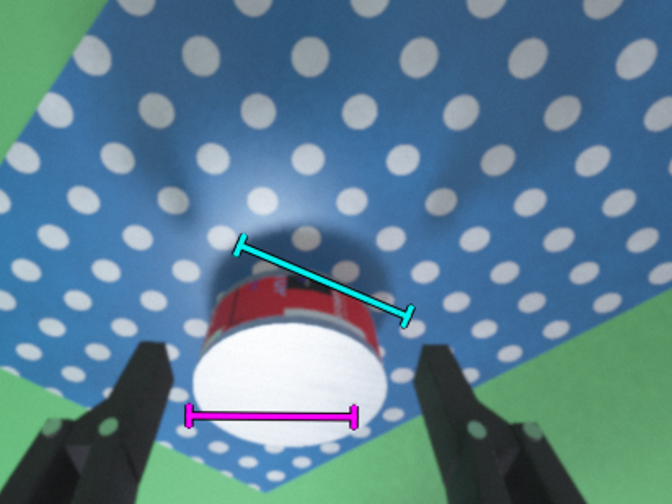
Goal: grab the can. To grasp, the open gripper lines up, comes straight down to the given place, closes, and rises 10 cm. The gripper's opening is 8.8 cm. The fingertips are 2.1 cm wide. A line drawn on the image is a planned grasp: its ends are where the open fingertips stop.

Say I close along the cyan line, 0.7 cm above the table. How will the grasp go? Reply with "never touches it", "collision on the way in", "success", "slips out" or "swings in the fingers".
slips out
